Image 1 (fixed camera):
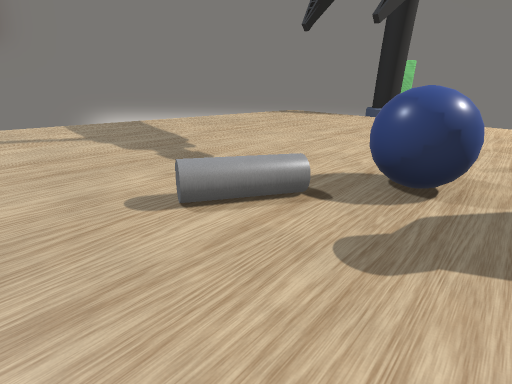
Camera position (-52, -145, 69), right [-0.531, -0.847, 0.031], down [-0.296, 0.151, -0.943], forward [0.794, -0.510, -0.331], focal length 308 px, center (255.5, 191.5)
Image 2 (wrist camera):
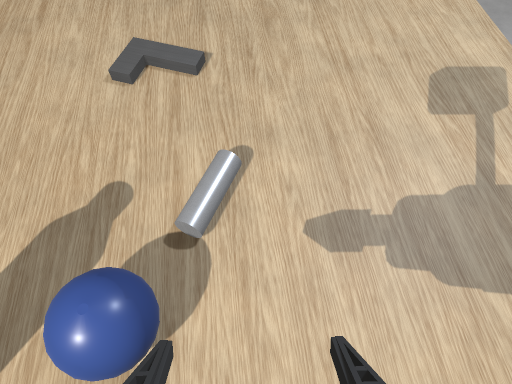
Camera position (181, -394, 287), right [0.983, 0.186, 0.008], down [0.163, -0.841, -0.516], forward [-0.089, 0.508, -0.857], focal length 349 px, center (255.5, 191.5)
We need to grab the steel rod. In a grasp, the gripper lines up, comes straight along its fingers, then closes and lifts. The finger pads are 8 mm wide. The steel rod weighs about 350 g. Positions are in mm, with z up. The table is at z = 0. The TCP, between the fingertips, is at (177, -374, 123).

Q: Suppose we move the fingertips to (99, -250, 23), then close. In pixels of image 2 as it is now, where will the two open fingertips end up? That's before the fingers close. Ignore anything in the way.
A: (154, 194) and (231, 193)

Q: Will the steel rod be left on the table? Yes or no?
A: Yes

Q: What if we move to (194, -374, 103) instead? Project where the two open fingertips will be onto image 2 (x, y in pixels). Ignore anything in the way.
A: (216, 361) and (358, 357)

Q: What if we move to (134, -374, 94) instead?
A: (104, 338) and (236, 335)

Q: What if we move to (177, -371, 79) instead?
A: (190, 353) and (315, 351)

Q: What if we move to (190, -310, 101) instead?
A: (236, 240) and (354, 238)

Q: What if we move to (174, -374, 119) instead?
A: (169, 348) and (323, 344)

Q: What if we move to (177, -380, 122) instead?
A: (169, 363) and (328, 359)

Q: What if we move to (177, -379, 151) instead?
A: (153, 354) and (343, 349)
